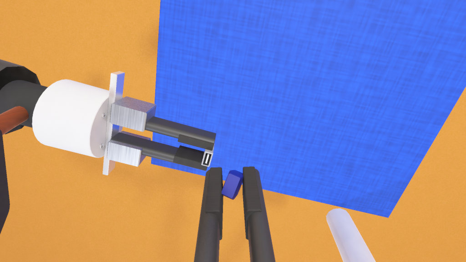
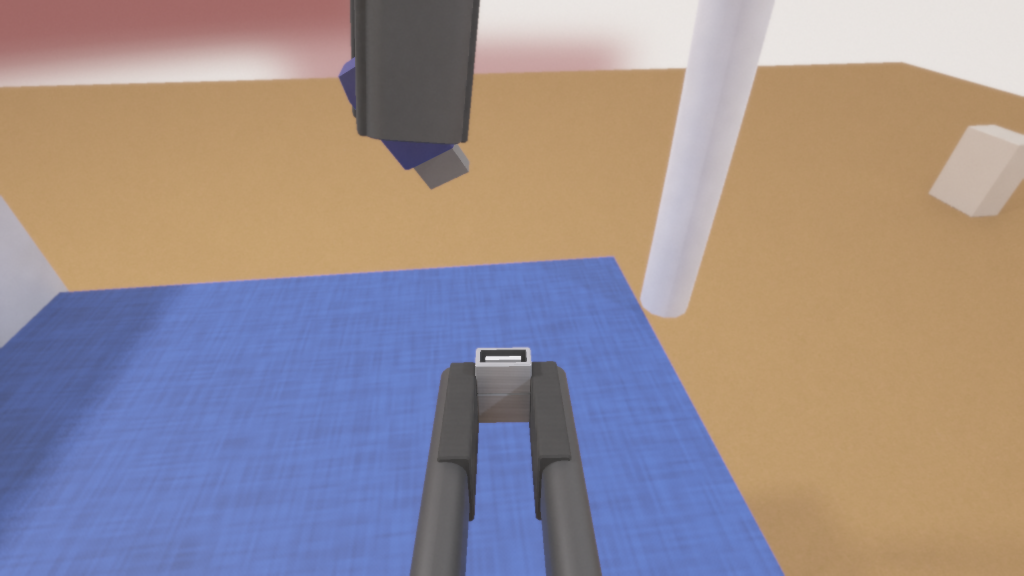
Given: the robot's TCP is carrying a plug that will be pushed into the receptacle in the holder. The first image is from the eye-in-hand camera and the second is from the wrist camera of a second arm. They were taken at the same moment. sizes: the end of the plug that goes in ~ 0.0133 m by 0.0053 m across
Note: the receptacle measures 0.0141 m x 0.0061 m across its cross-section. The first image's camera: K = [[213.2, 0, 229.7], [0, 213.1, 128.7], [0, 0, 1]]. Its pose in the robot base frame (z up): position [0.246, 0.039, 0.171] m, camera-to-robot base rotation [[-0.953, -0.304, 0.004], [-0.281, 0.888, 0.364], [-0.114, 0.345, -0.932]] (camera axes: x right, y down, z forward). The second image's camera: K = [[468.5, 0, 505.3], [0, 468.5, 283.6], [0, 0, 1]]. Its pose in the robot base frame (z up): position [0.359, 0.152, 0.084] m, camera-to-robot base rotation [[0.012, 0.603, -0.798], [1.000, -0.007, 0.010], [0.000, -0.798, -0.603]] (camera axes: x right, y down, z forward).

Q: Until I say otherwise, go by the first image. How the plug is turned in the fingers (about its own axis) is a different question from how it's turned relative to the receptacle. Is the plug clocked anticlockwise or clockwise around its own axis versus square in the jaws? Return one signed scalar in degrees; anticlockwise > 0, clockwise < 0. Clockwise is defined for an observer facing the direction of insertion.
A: -24
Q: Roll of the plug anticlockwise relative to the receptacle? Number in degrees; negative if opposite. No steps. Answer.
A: -4
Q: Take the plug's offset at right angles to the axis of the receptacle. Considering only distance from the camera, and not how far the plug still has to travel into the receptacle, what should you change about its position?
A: Move it farther from the camera
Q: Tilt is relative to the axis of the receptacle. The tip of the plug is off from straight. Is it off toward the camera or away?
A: away
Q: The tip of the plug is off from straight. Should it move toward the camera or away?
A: toward
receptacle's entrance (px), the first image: [207, 159]
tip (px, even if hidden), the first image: [237, 181]
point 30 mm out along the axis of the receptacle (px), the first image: [203, 176]
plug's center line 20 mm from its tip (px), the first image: [234, 183]
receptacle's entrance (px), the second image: [503, 355]
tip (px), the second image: [450, 176]
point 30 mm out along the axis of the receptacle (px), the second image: [502, 268]
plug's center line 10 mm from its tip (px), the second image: [431, 150]
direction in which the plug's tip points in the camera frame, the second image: [0.47, 0.58, 0.66]
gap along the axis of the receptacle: 47.6 mm
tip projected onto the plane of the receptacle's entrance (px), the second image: [459, 309]
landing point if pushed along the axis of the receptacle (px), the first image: [235, 153]
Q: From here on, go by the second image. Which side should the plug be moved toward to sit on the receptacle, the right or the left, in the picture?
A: right
